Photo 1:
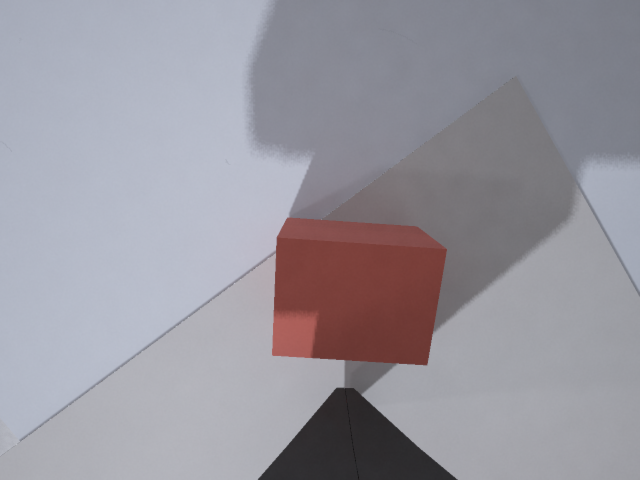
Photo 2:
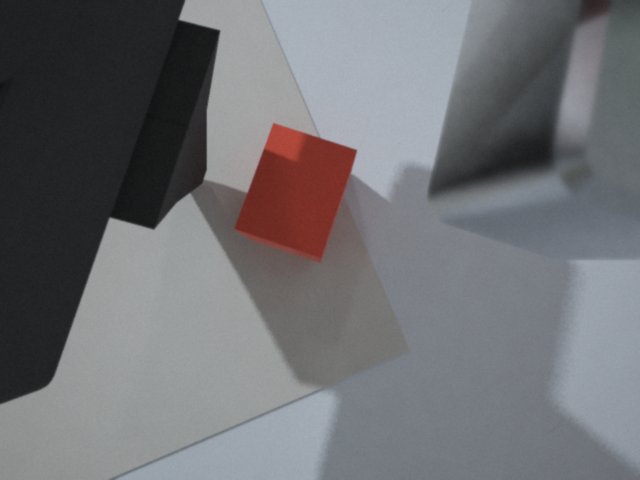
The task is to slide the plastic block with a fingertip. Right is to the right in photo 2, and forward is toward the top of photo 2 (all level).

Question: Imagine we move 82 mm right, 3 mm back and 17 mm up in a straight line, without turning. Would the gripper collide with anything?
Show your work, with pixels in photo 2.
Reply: Path of the gripper's tip: (189, 173) to (376, 166)
Height above the table: 4 mm to 22 mm
After 25 mm, a finger hits the plastic block at (247, 192).
Answer: Yes.
